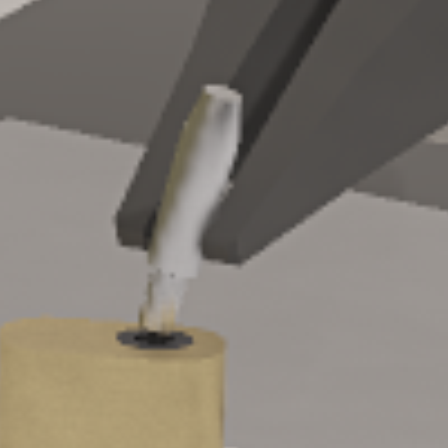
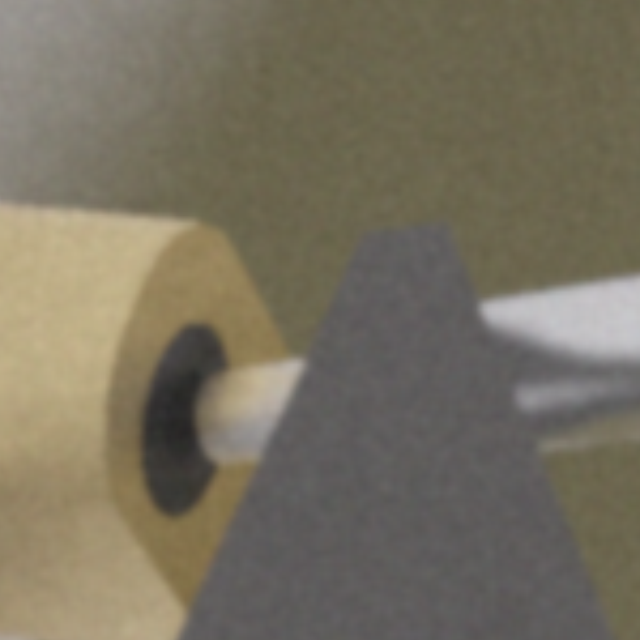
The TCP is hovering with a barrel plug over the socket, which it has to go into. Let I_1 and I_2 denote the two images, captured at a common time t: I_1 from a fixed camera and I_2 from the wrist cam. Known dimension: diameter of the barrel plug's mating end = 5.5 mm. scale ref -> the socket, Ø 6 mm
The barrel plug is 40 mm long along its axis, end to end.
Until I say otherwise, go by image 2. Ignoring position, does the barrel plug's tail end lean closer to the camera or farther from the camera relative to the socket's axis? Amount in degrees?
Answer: closer, 10°
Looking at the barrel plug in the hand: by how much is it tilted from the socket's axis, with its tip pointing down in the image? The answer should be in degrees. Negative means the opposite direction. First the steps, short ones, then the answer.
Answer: Tip at (211, 420)
20 mm back along its center line: (492, 379)
If it were straight, that would be at (515, 458)
The difference has a component of 75.3 px up in the image
At about 17.68 px/mm, that's 75.3 / 17.68 = 4.3 mm
Its tail end leans asin(4.3 / 20) = 12° that way, so its tip points down in the image
Answer: 12
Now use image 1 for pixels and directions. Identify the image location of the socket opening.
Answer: (154, 339)
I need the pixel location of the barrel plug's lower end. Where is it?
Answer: (153, 329)
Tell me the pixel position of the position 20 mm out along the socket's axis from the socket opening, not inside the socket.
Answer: (157, 211)
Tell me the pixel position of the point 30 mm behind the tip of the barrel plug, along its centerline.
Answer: (205, 152)
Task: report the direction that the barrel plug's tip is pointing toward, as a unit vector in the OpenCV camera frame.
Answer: [-0.22, 0.94, 0.27]
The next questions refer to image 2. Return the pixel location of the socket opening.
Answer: (187, 418)
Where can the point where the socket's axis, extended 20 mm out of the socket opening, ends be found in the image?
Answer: (488, 457)
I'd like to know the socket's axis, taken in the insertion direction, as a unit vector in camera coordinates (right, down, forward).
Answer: [-0.93, -0.02, 0.37]
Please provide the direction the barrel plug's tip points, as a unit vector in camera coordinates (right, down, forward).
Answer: [-0.86, 0.24, 0.46]
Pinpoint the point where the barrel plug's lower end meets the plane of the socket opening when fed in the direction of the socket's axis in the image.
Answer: (188, 417)
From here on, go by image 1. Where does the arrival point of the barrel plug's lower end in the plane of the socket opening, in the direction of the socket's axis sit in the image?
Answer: (153, 339)
